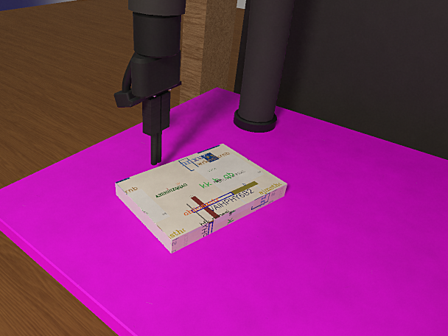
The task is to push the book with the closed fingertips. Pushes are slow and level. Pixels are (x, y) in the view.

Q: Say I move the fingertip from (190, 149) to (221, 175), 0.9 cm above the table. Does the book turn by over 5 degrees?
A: Yes.
